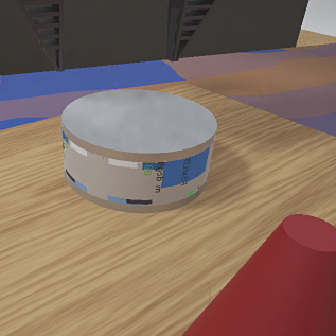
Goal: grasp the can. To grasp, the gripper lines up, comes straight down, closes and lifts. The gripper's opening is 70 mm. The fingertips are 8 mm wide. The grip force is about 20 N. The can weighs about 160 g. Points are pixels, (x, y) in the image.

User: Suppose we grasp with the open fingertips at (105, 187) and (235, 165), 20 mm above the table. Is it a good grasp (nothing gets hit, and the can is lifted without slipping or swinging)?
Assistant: No
